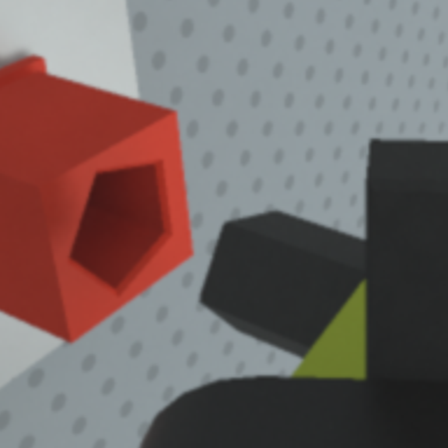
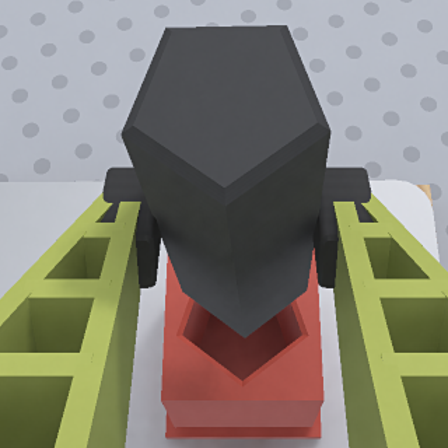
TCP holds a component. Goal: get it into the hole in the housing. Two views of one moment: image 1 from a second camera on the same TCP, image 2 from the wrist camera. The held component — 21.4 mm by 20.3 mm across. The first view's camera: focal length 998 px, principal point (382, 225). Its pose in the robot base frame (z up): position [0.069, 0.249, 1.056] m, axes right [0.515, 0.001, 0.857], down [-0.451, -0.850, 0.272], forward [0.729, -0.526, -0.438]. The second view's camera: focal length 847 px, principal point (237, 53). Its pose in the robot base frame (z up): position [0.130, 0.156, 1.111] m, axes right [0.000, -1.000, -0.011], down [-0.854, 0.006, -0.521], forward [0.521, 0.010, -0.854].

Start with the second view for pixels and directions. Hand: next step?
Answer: Swing the component's back end 2° toward the top of the picture, pivoting on its tip. Shift the component 0.9 mm toward the bottom of the picture. Then push it straight in.
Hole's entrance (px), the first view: (125, 224)
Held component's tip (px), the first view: (239, 266)
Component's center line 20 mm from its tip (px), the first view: (337, 303)
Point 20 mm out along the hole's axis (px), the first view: (214, 257)
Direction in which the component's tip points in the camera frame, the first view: [-0.83, -0.27, 0.48]
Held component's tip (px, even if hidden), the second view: (244, 272)
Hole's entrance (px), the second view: (242, 314)
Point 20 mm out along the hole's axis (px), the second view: (241, 285)
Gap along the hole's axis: 24.6 mm
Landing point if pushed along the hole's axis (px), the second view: (245, 309)
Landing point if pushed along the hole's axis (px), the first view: (129, 225)
